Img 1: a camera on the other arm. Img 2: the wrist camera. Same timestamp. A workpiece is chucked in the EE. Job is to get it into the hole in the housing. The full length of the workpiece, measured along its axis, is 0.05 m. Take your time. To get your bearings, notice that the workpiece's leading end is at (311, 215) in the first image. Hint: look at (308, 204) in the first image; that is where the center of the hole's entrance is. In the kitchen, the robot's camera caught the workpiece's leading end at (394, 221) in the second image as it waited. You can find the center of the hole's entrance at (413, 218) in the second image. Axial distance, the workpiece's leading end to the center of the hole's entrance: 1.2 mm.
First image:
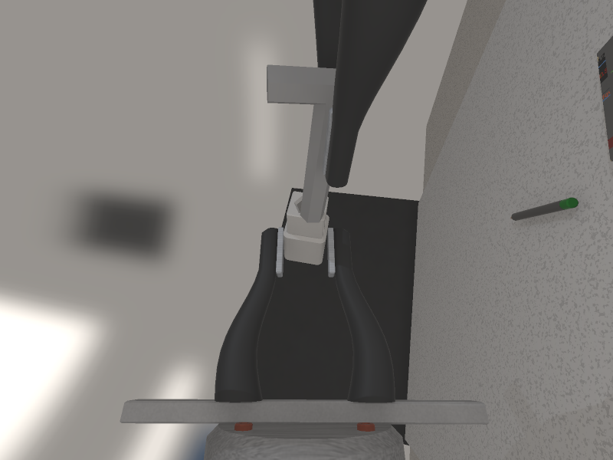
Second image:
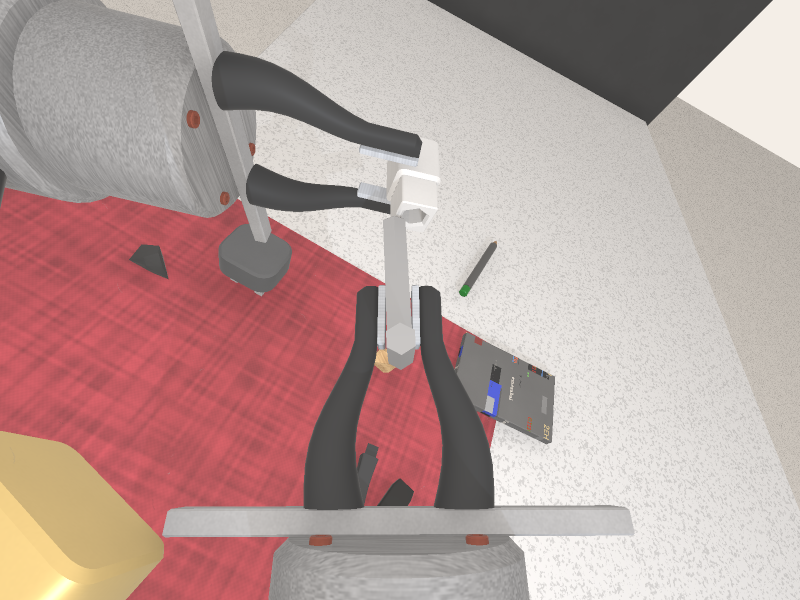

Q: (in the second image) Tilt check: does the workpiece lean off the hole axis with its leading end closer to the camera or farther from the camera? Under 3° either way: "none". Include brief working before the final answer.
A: If it were straight, the workpiece would be seen about 53° from end-on
It's seen about 57° from end-on
Its back end leans 57 - 53 = 4° farther from the camera, so its leading end points closer to the camera
=> closer
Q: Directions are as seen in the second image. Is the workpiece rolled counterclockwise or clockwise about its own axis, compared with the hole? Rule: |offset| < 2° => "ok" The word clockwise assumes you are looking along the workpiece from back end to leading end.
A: counterclockwise
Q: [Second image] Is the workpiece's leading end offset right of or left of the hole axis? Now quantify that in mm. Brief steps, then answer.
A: Leading end at (394, 221), hole at (413, 218)
Gap along the axis ≈ 1.2 mm
Pushed straight in, it lands at (394, 219)
Its miss has a component of 19.5 px left
Scale that way ≈ 2.9 px/mm
Offset = 19.5 / 2.9 = 6.7 mm
=> 6.7 mm left
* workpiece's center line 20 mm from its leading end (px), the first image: (319, 172)
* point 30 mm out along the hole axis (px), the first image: (312, 136)
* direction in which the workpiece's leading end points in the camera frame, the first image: [-0.10, 0.65, 0.76]
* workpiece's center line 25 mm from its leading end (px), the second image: (397, 288)
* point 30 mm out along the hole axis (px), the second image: (415, 296)
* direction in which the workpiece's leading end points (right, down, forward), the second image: [-0.05, -0.93, 0.36]
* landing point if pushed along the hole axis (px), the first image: (311, 218)
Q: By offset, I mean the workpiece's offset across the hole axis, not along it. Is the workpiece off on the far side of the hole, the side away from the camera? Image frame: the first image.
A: No
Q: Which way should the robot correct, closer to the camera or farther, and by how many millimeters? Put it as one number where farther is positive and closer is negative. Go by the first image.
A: +6.5 mm
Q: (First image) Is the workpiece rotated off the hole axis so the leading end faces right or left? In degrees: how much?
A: 3° left
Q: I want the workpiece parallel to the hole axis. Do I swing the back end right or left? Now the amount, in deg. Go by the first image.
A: 3° left
